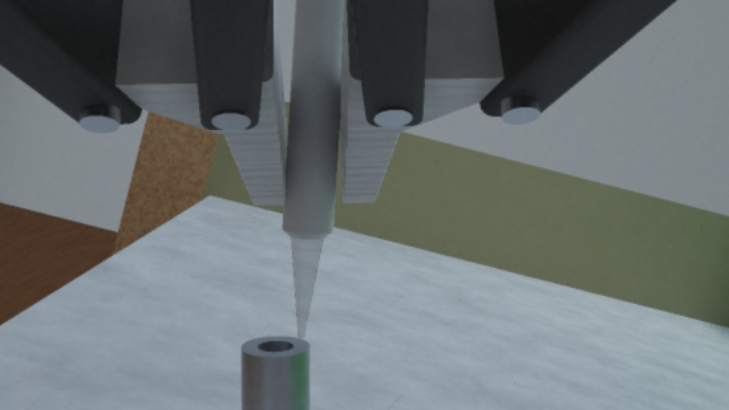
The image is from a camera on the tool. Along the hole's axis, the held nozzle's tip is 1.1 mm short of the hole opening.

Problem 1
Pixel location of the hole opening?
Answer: x=275, y=346

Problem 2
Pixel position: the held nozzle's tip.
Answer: x=301, y=337

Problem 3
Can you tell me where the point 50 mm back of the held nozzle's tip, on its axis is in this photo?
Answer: x=320, y=20

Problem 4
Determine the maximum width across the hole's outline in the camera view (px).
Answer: 36 px

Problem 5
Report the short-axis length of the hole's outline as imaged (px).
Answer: 11 px

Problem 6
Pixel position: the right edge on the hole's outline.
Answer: x=293, y=345

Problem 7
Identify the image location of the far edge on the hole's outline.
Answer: x=275, y=340

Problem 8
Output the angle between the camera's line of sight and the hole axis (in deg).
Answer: 73°

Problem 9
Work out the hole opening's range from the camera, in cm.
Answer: 13.6 cm

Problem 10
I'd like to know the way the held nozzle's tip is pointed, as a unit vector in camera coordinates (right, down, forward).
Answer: [-0.06, 1.00, 0.06]

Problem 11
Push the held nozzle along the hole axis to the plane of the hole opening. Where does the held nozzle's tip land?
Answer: x=301, y=343

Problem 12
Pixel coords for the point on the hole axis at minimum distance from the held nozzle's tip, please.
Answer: x=275, y=339

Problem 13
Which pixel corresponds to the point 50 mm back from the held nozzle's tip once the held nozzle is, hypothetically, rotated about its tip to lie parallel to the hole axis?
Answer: x=300, y=19

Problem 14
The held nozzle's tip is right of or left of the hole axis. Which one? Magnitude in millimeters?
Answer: right, 4.0 mm

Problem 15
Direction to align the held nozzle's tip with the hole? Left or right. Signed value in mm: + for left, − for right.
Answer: 4.0

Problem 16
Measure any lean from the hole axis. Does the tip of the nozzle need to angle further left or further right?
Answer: Further right

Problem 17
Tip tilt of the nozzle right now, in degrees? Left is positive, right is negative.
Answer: +4°

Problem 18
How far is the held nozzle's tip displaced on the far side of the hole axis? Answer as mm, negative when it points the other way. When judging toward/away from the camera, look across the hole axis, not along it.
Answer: 0.9

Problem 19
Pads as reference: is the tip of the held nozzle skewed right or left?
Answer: left
